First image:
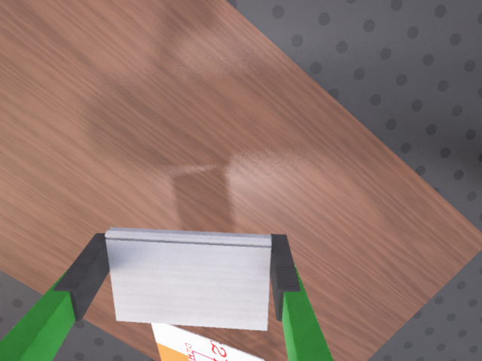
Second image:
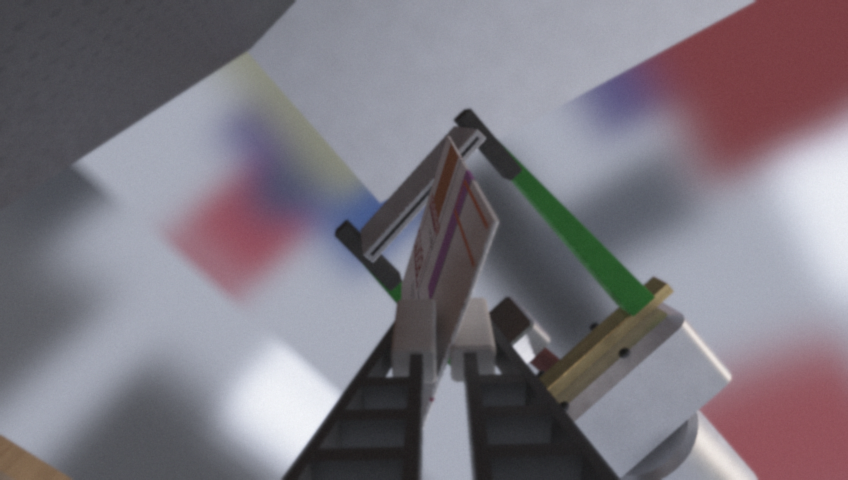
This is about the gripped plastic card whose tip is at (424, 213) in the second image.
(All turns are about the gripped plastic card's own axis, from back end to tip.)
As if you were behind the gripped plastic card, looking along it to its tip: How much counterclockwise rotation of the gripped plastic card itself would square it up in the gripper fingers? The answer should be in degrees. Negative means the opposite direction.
19

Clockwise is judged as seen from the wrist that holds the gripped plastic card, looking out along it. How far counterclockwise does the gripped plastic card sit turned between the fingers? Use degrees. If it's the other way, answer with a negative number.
-19

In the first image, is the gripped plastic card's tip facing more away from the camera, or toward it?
Toward
